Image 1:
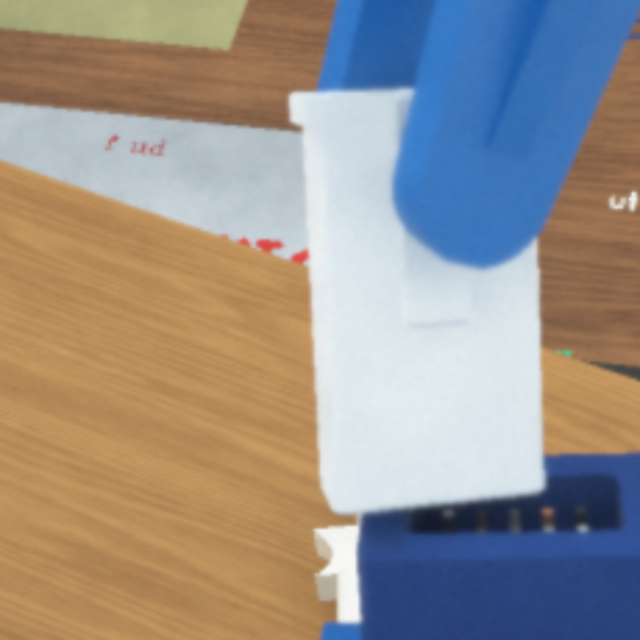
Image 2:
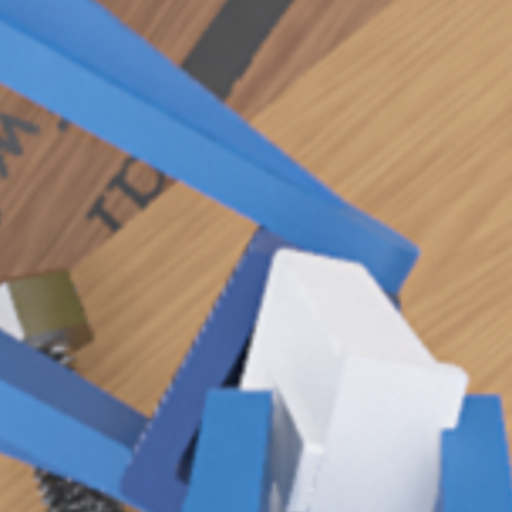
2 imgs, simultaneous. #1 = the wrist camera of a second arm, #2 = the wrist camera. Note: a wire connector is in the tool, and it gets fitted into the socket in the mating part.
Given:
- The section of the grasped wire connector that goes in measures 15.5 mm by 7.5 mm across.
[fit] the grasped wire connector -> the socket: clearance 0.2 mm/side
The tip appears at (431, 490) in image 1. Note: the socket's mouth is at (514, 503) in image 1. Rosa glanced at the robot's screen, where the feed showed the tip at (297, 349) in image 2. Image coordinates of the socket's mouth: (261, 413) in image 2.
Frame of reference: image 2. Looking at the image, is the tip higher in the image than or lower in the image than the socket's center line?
higher
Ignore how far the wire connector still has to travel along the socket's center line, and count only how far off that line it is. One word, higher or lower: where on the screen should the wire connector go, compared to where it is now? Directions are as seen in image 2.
lower
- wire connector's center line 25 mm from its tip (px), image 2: (361, 468)
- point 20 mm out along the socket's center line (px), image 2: (245, 485)
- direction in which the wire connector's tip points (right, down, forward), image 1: [0.03, 0.99, 0.14]
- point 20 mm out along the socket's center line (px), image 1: (508, 252)
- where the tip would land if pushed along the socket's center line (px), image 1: (432, 505)
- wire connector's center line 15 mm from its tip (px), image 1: (423, 290)
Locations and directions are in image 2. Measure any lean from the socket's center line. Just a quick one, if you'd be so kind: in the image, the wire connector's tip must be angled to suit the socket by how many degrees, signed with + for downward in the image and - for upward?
+6°
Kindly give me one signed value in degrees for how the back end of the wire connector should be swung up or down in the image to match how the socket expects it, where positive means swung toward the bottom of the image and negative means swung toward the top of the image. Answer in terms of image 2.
-6°
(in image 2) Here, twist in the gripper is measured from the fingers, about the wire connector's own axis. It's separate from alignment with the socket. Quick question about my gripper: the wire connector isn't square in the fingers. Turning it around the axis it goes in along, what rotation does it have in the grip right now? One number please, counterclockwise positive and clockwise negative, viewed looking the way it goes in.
-13°
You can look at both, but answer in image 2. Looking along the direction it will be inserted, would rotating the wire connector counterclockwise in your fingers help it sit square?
Yes
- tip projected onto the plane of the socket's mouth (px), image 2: (298, 346)
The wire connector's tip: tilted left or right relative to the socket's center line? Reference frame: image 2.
left
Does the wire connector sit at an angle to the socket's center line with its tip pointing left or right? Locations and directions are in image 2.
left
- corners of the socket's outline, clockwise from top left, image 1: (410, 478), (617, 474), (626, 530), (404, 534)
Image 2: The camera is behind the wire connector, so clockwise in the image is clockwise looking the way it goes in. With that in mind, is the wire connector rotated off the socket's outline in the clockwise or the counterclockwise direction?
It's rotated off in the counterclockwise direction.
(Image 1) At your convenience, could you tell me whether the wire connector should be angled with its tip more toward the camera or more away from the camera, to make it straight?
Away
